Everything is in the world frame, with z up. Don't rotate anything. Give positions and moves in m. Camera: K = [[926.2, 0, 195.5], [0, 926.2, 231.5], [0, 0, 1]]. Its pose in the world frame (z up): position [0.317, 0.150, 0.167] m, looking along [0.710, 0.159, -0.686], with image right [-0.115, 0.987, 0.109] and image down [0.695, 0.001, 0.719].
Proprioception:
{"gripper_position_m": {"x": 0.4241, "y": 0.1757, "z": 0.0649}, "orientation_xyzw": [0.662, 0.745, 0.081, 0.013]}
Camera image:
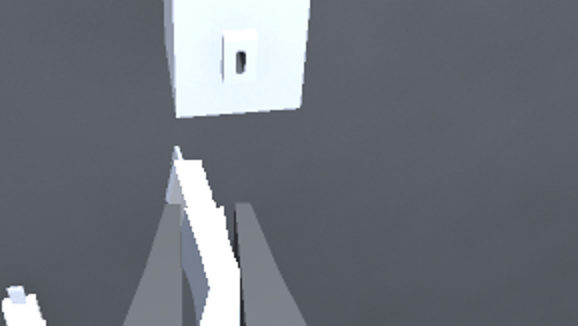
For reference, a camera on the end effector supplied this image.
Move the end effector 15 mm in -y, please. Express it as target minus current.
{"x": 0.0000, "y": -0.0150, "z": 0.0000}
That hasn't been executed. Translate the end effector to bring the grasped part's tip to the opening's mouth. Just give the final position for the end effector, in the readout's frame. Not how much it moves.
{"x": 0.4167, "y": 0.1888, "z": 0.0474}
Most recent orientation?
[0.662, 0.745, 0.081, 0.013]
